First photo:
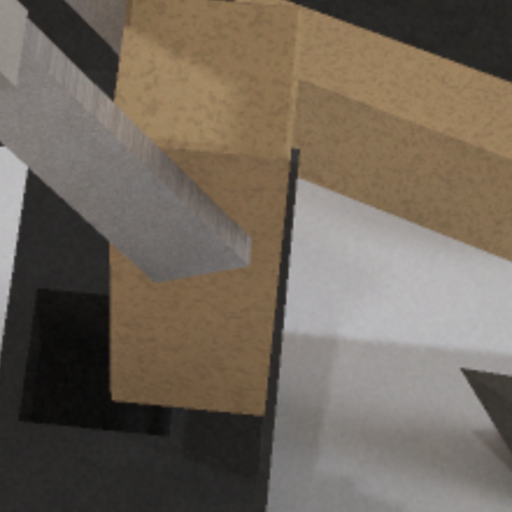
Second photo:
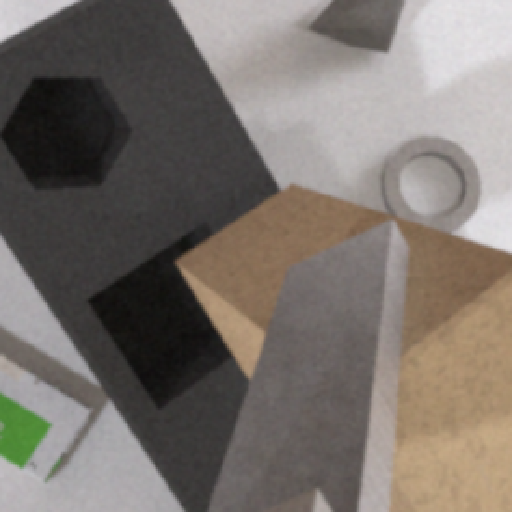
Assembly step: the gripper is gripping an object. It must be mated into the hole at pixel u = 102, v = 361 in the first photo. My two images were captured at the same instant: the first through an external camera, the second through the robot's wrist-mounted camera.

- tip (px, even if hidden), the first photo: (194, 342)
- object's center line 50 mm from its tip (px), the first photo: (200, 239)
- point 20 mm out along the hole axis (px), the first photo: (101, 323)
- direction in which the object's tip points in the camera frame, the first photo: [0.02, 0.49, 0.87]
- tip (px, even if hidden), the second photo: (267, 277)
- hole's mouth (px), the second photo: (182, 314)
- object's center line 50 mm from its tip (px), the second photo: (336, 319)
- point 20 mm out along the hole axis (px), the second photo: (200, 332)
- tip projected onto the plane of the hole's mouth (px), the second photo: (251, 267)
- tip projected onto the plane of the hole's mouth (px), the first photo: (193, 370)

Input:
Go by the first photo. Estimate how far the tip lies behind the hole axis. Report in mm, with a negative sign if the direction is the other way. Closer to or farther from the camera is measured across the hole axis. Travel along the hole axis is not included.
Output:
-2

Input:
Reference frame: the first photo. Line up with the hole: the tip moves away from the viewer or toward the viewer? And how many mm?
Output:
away, 2 mm

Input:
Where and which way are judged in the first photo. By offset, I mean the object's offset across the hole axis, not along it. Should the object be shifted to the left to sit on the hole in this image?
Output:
Yes

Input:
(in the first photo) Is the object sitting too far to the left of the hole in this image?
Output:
No
